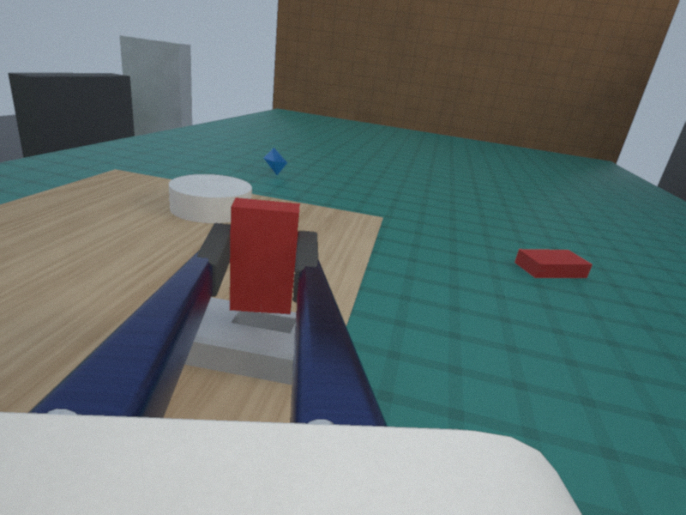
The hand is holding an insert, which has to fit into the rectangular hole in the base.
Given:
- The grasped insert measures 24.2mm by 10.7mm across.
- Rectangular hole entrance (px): (264, 320)
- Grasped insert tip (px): (261, 305)
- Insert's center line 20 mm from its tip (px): (263, 261)
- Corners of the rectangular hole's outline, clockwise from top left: (240, 308), (296, 318), (290, 333), (231, 322)
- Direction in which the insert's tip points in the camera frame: [-0.12, 0.90, 0.42]
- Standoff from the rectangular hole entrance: 9 mm
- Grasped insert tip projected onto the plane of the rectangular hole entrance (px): (260, 323)

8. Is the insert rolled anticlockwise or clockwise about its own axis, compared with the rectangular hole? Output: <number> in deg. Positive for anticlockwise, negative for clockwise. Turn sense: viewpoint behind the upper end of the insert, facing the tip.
11.6

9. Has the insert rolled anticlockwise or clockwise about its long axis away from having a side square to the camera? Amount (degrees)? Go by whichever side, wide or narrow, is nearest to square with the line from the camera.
4.2° clockwise

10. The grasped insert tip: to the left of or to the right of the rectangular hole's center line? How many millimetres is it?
2 mm left

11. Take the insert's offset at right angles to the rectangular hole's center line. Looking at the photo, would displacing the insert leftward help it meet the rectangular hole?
No

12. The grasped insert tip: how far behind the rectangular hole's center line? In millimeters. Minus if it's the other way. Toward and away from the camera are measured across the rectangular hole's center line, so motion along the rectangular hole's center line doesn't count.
-3

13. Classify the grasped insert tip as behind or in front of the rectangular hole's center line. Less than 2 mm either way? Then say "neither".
In front
